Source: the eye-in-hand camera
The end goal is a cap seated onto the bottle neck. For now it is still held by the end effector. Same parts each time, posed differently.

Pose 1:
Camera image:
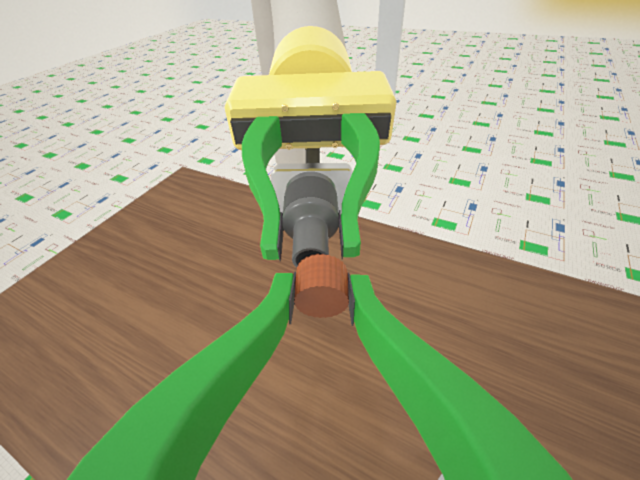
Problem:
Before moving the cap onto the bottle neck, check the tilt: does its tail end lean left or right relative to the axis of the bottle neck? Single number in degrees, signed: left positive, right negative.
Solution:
1.8

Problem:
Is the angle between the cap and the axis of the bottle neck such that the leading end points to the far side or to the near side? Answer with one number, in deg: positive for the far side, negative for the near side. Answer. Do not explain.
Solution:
1.3

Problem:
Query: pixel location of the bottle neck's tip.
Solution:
(310, 260)

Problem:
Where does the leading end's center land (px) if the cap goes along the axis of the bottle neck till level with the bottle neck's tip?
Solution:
(321, 260)

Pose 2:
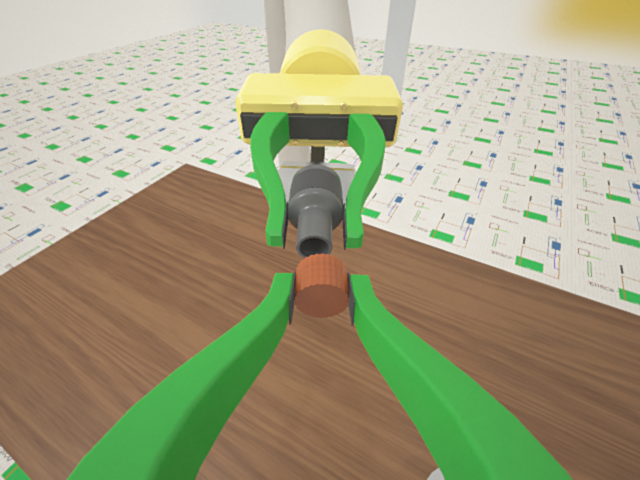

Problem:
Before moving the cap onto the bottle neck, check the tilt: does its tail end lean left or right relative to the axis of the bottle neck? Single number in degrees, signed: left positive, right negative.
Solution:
-1.2

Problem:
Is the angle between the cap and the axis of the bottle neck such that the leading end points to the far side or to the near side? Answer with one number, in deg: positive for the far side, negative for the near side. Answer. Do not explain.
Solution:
2.5

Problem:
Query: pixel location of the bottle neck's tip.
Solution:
(314, 248)

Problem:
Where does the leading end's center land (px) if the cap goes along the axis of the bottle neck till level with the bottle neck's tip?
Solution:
(321, 250)

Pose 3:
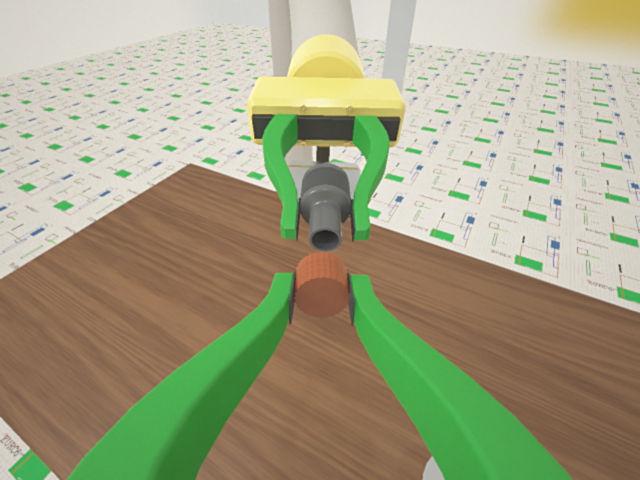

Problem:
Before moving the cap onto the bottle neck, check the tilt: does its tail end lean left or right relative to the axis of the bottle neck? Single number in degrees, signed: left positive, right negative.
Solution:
-2.2

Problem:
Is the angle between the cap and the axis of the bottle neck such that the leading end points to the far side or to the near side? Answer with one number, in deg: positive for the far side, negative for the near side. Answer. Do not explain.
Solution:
10.6

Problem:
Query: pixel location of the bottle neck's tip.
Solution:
(325, 240)

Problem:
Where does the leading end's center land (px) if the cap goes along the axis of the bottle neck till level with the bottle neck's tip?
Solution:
(321, 234)

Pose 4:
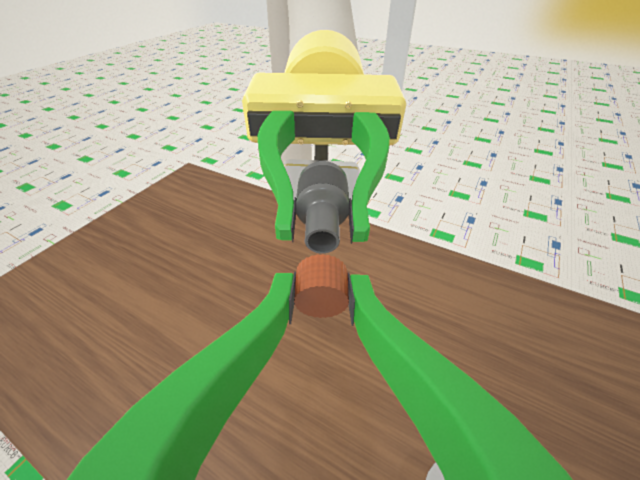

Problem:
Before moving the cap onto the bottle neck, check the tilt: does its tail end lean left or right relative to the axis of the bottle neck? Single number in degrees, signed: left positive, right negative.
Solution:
0.0

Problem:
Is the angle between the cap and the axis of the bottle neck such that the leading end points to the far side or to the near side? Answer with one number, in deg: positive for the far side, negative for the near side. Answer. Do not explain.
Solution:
0.0

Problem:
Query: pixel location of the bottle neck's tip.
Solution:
(322, 241)

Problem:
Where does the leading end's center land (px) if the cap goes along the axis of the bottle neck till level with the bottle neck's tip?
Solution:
(322, 241)

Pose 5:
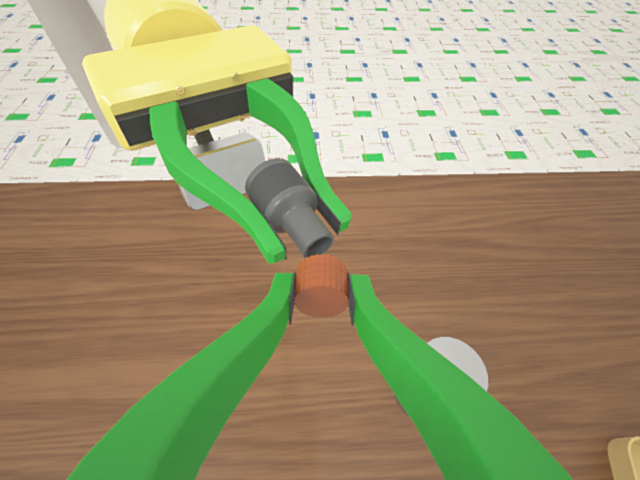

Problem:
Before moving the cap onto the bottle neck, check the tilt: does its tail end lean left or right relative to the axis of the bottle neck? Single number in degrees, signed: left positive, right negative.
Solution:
26.3

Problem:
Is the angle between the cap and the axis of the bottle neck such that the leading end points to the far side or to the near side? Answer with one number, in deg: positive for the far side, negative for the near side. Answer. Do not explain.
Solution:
23.9

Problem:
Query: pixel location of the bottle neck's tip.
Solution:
(319, 247)

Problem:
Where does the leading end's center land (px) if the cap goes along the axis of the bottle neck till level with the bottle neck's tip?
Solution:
(307, 251)
